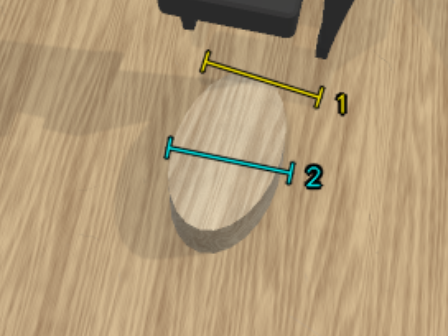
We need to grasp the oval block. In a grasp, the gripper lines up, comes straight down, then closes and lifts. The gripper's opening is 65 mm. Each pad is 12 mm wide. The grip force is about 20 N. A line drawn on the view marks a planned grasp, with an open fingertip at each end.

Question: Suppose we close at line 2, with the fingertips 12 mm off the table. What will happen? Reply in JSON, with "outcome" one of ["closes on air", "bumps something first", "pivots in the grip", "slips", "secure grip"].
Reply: {"outcome": "secure grip"}
